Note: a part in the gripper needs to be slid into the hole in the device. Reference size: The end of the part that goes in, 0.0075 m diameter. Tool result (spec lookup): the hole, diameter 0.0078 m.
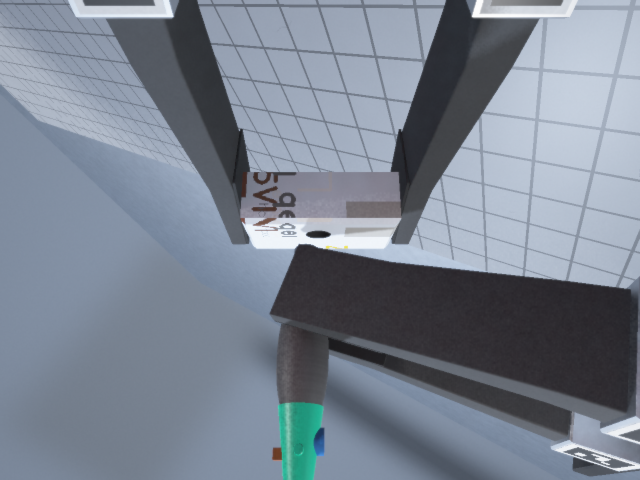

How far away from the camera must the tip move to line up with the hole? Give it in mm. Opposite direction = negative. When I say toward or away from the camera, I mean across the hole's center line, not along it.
+0.8
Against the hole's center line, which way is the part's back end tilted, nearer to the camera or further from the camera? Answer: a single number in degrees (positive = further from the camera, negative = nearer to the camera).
-13
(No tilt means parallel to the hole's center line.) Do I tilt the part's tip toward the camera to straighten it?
Yes.
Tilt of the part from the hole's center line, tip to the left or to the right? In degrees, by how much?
1° right
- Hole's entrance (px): (318, 234)
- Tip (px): (306, 249)
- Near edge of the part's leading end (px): (306, 243)
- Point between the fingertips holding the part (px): (293, 294)
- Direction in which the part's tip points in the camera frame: [0.02, -0.87, 0.50]
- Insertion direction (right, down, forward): [0.00, -0.95, 0.30]
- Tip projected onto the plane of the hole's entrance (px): (306, 233)
